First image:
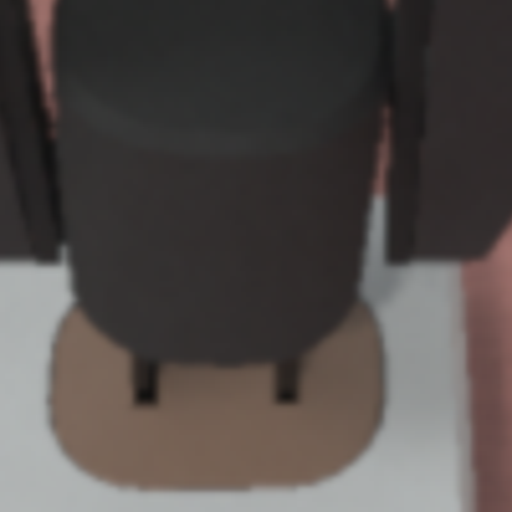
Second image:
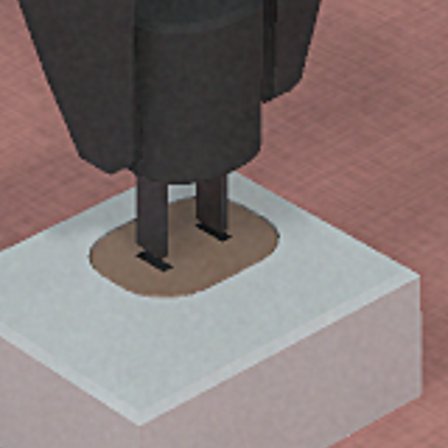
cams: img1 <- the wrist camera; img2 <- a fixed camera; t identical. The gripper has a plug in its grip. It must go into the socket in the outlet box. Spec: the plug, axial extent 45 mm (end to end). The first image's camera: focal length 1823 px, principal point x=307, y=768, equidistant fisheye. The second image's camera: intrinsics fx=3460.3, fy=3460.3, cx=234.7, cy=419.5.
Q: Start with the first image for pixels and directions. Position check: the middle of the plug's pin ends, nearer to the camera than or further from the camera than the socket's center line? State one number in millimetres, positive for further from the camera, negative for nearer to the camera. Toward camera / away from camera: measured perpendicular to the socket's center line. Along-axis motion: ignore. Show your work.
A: The first image: lower end at x=213, y=362, socket at x=216, y=372
The second image: lower end at x=182, y=239, socket at x=184, y=246
Let g be the gap along the axis, d the offset away from the first image's camera, and s the offset to the right in the first image
s ≈ -0.2 mm
In the first image it looks 0.9 mm out along the axis: 0.54 g + 0.84 d = 0.9
In the second image it looks 1.2 mm out along the axis: 0.84 g + 0.39 d + 0.37 s = 1.2
Solving: g = 1.5 mm, d = 0.1 mm
Final answer: 0.1

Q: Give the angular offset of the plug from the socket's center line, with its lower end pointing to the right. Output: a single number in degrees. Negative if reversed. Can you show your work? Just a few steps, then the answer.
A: Lower end at x=213, y=362
30 mm back along its center line: x=218, y=148
If it were straight, that would be at x=195, y=148
The difference has a component of 23.2 px to the right
At about 13.33 px/mm, that's 23.2 / 13.33 = 1.7 mm
Its top leans asin(1.7 / 30) = 3° that way, so its lower end points to the left
Final answer: -3
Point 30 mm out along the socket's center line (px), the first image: x=199, y=161
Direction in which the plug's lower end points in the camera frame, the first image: [-0.06, 0.35, 0.94]
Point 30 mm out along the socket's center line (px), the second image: x=175, y=85
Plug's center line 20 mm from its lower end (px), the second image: x=181, y=130
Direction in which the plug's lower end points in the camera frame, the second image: [-0.01, 0.84, 0.55]
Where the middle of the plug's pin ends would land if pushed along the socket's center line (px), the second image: x=182, y=246
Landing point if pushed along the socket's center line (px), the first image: x=214, y=371

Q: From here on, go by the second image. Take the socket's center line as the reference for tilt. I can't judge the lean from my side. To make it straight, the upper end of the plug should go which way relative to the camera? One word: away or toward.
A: toward

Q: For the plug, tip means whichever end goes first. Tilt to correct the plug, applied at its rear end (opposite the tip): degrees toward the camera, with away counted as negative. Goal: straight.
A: 2°
